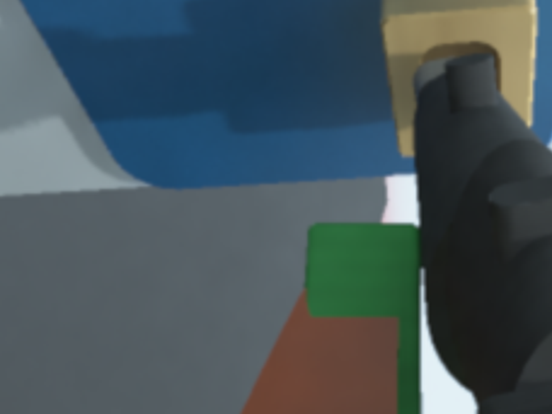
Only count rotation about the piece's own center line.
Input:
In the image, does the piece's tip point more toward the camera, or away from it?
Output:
away
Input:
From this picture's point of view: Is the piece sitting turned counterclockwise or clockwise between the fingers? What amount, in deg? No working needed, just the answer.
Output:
9 degrees counterclockwise
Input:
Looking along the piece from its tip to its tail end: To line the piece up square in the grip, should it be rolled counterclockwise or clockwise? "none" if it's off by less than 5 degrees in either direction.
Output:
counterclockwise
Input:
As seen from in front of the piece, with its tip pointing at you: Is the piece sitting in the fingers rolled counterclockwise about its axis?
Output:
no
